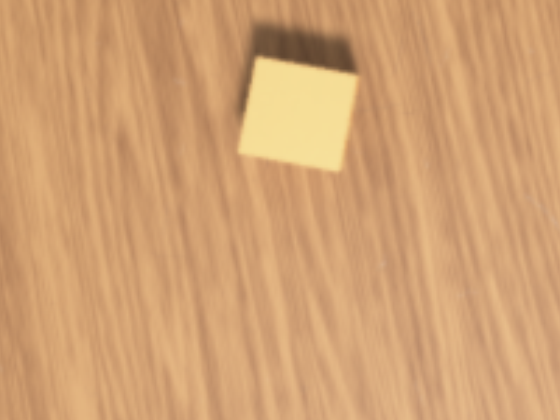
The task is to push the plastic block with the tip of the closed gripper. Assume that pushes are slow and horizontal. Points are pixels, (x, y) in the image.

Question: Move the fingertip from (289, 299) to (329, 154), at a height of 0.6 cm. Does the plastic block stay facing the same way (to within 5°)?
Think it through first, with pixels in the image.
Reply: In the image, it goes mostly up.
The center of mass is at (300, 113).
The push's line passes right of the center of mass.
Pushing up, right of the center of mass, turns it counterclockwise.
Answer: No
